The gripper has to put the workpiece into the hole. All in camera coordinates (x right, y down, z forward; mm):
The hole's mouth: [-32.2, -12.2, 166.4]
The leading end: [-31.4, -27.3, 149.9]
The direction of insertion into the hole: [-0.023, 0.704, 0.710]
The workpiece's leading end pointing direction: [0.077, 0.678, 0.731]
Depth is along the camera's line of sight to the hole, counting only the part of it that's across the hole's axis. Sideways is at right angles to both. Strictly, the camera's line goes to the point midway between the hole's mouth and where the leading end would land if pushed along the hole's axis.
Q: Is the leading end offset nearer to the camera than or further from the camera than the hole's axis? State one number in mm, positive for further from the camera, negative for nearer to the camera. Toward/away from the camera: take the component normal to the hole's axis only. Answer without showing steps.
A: -1.0
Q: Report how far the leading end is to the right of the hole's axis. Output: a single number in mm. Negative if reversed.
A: 0.2
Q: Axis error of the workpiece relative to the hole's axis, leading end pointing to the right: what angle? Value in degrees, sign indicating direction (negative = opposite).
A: 6
